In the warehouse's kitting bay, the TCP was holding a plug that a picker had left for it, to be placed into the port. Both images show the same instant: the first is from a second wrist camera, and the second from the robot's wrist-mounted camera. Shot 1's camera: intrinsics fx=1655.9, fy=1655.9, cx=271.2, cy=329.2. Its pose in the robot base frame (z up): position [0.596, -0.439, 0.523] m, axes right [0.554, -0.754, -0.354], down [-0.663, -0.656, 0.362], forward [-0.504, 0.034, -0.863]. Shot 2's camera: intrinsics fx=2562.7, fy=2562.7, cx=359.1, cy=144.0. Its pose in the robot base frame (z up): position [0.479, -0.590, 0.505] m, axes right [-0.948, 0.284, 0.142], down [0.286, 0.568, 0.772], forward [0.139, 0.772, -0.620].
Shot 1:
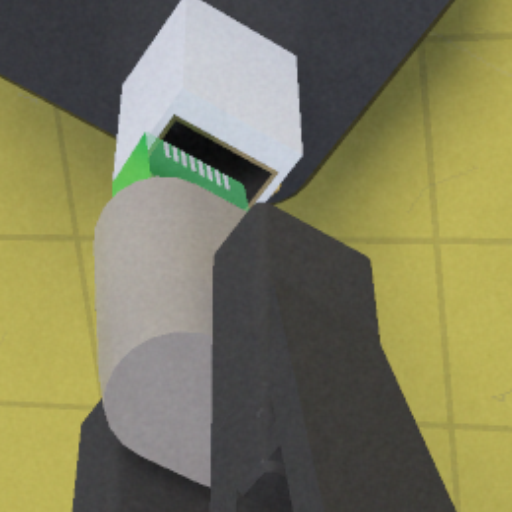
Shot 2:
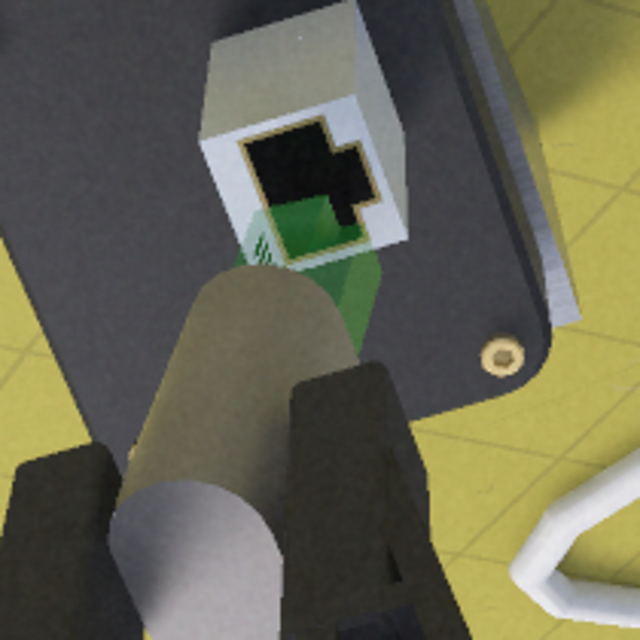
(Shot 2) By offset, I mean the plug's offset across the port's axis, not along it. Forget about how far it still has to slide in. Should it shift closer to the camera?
Yes
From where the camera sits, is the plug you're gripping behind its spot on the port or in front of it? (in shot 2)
Behind
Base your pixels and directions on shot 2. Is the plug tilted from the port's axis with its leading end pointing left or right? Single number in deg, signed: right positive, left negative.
9
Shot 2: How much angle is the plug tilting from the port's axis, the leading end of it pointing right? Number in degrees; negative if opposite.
9
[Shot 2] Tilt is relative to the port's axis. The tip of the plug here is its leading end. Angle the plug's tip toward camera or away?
away
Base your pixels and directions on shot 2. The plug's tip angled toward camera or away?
toward
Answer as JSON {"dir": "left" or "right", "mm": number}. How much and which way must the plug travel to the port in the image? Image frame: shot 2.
{"dir": "left", "mm": 1.0}
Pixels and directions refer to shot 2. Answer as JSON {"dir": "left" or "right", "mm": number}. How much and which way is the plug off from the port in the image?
{"dir": "right", "mm": 1.0}
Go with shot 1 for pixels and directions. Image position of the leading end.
(177, 183)
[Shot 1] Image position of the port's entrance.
(206, 170)
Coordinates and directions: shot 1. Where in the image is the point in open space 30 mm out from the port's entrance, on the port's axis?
(203, 349)
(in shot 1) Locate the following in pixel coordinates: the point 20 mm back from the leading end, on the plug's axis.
(191, 274)
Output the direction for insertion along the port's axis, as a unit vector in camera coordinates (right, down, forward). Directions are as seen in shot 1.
[-0.02, -0.62, 0.79]
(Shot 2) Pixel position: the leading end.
(313, 258)
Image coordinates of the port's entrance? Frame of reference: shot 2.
(304, 190)
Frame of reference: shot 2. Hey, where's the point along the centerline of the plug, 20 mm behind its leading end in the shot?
(269, 391)
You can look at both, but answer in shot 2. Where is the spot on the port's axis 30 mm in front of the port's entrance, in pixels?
(296, 368)
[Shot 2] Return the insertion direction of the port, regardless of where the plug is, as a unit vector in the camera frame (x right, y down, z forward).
[0.00, -0.44, 0.90]
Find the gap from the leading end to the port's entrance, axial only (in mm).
5.8
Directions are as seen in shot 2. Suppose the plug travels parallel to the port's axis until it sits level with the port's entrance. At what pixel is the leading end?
(314, 226)
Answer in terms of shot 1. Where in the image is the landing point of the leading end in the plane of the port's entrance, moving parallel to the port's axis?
(179, 152)
